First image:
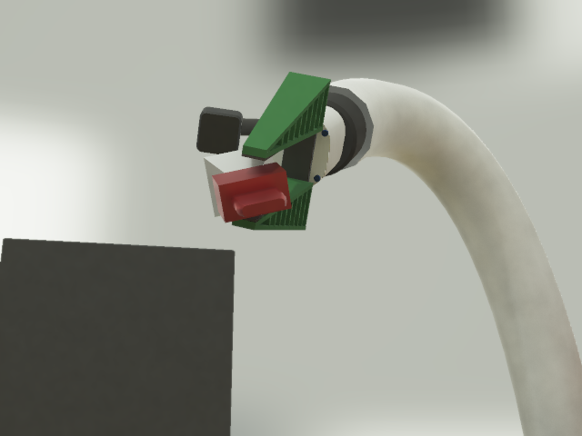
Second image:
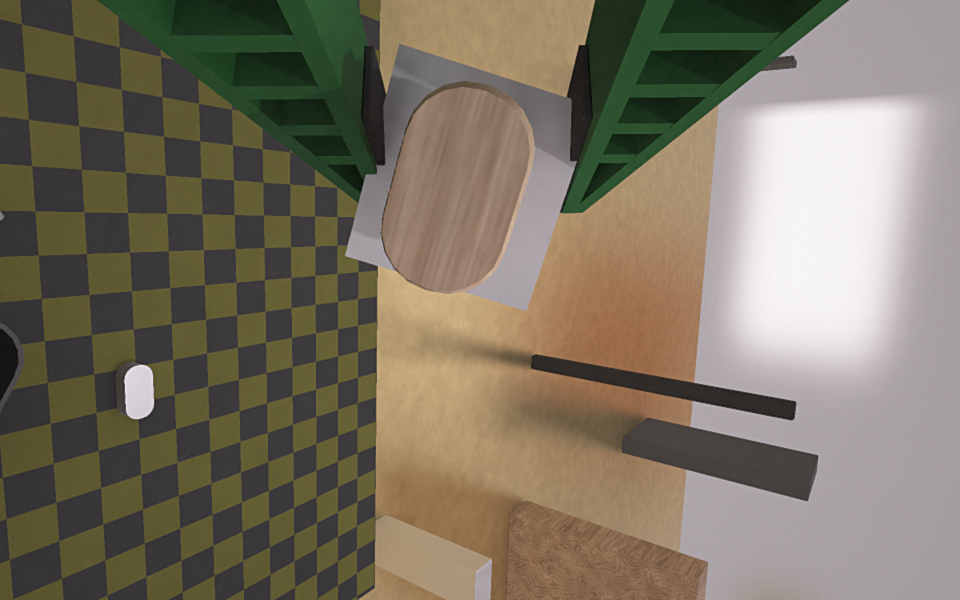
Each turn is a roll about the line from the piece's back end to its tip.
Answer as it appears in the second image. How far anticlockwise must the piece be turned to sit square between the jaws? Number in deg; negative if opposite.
+17.3
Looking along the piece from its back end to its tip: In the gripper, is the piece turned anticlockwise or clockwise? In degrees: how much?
17.3° clockwise
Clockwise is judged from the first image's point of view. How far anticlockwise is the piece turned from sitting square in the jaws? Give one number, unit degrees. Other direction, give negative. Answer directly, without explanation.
+17.3
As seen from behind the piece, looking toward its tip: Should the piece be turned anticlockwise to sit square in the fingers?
yes
